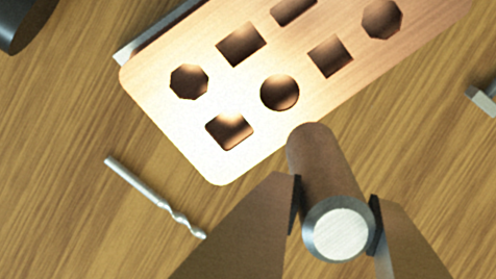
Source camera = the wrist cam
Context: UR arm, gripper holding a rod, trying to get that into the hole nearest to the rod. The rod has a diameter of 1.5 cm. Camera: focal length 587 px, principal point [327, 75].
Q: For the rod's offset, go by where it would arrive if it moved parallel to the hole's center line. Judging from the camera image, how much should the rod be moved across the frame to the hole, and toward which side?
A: 6.0 mm toward the left
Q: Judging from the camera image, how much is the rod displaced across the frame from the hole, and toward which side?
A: 6.0 mm toward the right
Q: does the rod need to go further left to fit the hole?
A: yes
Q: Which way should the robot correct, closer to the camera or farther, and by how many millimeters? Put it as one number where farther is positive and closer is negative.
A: +0.9 mm
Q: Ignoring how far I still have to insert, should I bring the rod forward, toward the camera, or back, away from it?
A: I should bring it back.
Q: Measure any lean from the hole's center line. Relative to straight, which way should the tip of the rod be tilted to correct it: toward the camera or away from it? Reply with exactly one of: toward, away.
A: toward
